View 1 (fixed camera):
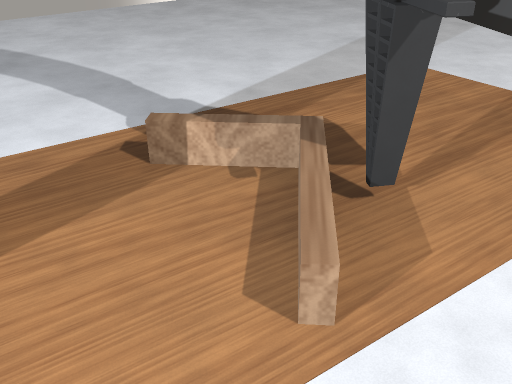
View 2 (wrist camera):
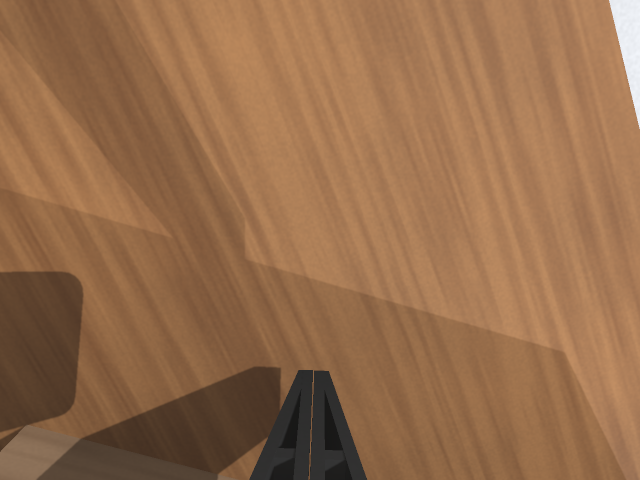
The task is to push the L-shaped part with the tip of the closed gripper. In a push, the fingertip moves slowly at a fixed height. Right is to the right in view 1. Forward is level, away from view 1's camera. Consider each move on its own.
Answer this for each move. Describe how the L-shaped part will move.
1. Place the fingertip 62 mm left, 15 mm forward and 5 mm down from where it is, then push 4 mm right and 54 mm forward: It slides along with almost no turn.
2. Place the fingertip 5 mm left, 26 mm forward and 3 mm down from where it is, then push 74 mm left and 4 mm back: It slides, and turns counterclockwise by about 25° (seen from above).
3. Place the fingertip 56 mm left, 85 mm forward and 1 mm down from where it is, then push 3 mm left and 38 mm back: It slides along with almost no turn.
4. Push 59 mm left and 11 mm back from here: It slides, and turns clockwise by about 15° (seen from above).
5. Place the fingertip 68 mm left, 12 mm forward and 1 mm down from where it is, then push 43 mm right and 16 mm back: It slides along with almost no turn.
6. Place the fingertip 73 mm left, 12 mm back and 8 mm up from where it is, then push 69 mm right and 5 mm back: It slides, and turns counterclockwise by about 20° (seen from above).
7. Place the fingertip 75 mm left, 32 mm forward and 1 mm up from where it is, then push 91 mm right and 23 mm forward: It slides, and turns clockwise by about 30° (seen from above).
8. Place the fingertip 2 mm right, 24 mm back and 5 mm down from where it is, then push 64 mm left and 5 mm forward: It slides, and turns clockwise by about 15° (seen from above).
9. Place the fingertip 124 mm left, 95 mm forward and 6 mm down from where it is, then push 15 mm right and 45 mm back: It slides, and turns counterclockwise by about 10° (seen from above).
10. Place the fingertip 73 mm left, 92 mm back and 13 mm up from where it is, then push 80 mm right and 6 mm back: It slides, and turns counterclockwise by about 25° (seen from above).
